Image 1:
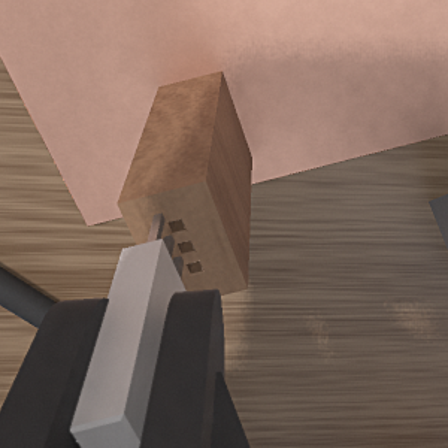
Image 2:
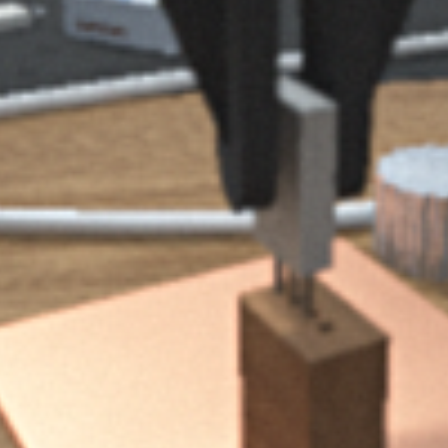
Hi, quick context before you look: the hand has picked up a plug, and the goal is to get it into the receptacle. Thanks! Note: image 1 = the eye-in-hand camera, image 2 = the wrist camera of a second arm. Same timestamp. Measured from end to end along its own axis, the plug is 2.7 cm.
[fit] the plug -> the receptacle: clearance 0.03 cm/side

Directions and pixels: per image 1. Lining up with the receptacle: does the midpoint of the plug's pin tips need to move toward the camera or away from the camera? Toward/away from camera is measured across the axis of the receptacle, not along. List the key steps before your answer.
Image 1: tip at (169, 238), receptacle at (185, 248)
Image 2: tip at (292, 304), receptacle at (311, 314)
Let g be the gap along the axis, d the offset away from image 1's camera, and s the offset to the right in image 1
s ≈ -2.2 mm
In image 1 it looks -0.9 mm out along the axis: 0.67 g + 0.74 d + 0.01 s = -0.9
In image 2 it looks 1.2 mm out along the axis: 0.87 g - 0.5 d + 0.03 s = 1.2
Solving: g = 0.5 mm, d = -1.6 mm
Answer: away
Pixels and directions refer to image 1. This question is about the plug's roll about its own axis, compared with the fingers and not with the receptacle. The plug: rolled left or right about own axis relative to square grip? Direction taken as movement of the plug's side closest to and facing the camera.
left
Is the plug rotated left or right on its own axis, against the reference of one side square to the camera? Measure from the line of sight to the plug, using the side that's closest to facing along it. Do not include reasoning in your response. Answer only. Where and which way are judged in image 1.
left
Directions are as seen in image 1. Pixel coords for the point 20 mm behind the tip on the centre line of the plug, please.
(138, 388)
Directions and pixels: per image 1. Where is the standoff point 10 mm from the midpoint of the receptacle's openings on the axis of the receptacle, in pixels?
(174, 312)
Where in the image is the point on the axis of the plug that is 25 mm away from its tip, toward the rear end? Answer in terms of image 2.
(293, 109)
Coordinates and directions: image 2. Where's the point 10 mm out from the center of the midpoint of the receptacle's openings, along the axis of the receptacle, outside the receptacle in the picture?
(311, 239)
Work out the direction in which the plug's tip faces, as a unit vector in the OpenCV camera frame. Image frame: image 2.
[-0.03, 0.92, 0.39]
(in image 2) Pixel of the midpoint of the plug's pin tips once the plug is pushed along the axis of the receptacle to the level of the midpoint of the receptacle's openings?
(292, 307)
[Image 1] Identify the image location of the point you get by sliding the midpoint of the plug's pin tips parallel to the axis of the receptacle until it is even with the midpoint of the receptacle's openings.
(169, 236)
